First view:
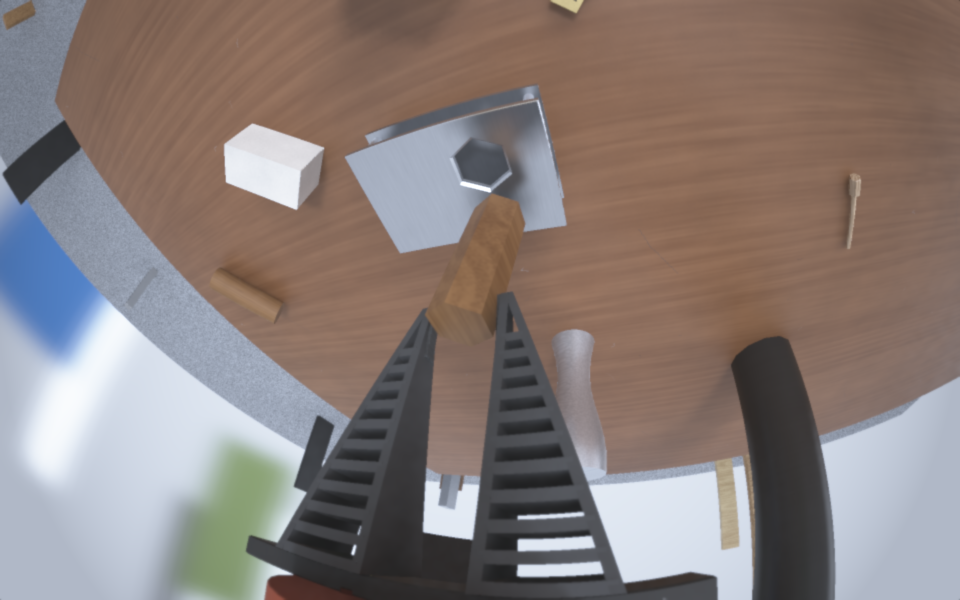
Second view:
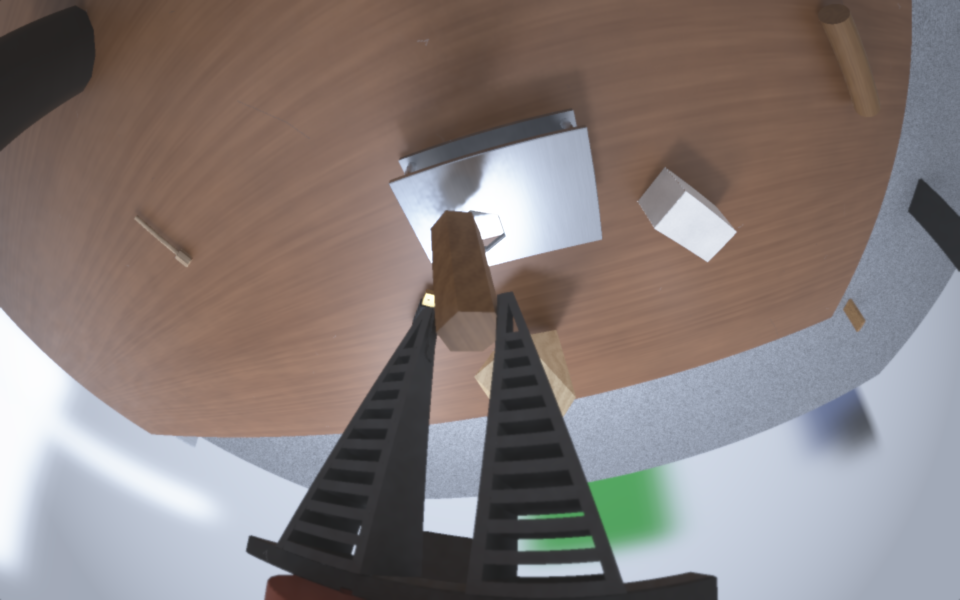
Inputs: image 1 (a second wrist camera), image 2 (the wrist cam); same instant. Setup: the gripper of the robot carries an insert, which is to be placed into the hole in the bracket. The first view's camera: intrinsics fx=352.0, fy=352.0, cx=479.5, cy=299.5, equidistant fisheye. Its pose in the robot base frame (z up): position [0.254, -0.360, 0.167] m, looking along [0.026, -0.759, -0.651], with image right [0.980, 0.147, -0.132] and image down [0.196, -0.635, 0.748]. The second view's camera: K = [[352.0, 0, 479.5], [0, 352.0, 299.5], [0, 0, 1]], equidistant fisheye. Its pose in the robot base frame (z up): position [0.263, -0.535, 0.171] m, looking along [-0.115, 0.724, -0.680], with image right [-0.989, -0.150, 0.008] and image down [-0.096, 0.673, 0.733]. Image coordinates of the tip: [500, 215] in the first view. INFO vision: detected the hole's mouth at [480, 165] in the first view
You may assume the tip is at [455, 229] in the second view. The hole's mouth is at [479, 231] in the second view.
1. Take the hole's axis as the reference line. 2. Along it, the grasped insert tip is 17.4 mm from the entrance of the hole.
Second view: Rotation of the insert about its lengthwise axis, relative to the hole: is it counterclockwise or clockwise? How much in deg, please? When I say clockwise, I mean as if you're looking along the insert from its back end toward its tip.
Counterclockwise, 2°
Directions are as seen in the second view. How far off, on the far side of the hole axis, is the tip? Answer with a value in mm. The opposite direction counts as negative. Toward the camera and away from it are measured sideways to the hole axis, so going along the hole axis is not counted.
-13
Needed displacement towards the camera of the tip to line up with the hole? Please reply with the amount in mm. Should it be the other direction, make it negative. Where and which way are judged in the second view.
-13
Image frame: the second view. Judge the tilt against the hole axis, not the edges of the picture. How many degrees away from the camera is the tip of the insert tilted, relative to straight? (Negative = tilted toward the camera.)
2°
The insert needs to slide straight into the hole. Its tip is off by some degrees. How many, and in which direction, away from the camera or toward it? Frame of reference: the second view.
2 degrees, away from the camera.
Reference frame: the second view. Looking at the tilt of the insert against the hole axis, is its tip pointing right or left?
Left
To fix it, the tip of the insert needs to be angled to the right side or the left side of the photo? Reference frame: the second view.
It needs to be angled to the right side.
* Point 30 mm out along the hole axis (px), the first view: [470, 202]
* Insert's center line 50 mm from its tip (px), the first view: [465, 307]
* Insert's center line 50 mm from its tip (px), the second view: [468, 315]
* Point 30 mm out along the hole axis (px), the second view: [479, 273]
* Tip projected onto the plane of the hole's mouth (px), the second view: [457, 208]
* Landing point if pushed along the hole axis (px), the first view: [503, 193]
